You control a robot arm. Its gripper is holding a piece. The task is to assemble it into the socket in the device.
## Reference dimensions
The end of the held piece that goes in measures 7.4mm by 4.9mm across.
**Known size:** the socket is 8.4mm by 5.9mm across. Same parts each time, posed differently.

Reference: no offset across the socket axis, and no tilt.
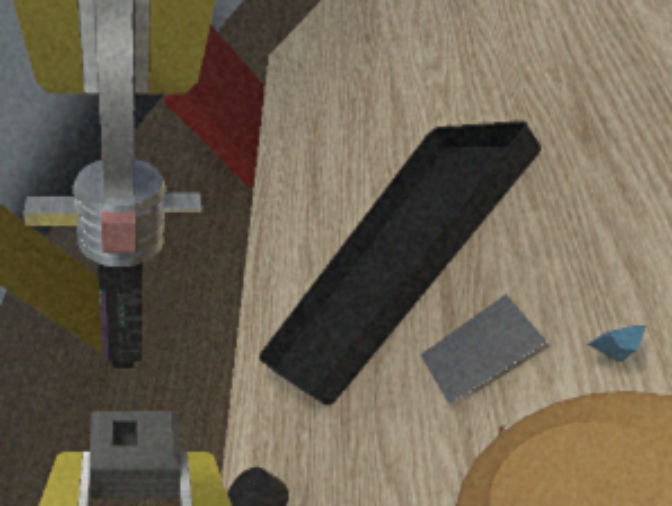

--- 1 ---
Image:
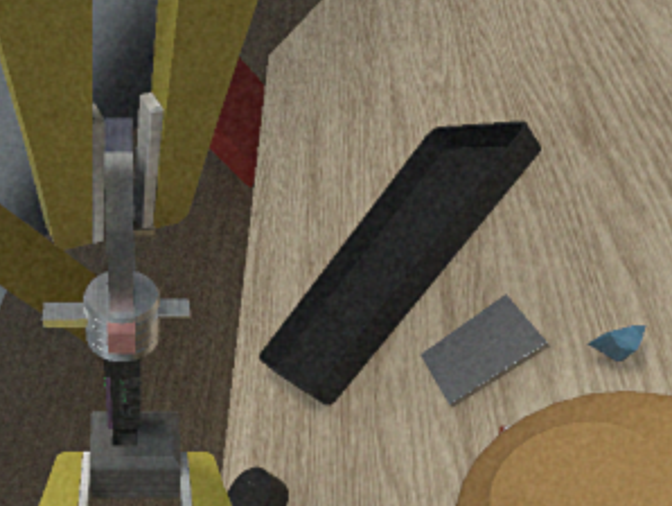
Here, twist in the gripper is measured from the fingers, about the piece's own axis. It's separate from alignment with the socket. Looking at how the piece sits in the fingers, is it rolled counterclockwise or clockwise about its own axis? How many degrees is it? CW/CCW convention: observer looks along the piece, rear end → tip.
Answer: Clockwise, 22°

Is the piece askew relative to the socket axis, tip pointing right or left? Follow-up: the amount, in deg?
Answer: 0°

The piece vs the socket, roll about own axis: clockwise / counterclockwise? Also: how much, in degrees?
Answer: 0°

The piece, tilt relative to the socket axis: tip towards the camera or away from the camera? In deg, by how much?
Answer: 0°

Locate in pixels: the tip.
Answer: (124, 423)

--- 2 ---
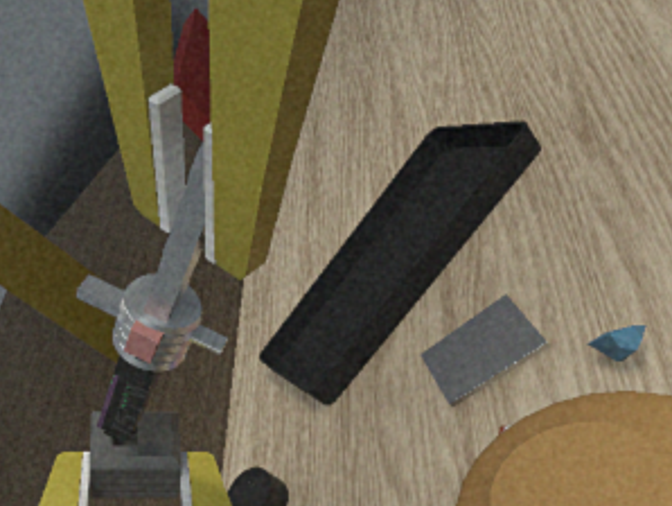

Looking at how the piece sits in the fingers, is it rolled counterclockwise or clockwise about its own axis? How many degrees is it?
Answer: Counterclockwise, 30°

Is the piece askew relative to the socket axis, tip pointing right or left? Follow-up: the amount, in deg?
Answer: Left, 15°

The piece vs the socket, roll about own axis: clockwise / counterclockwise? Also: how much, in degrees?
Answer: Clockwise, 22°

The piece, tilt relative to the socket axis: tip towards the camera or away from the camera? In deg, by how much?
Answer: Away, 1°

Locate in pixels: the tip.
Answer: (117, 429)
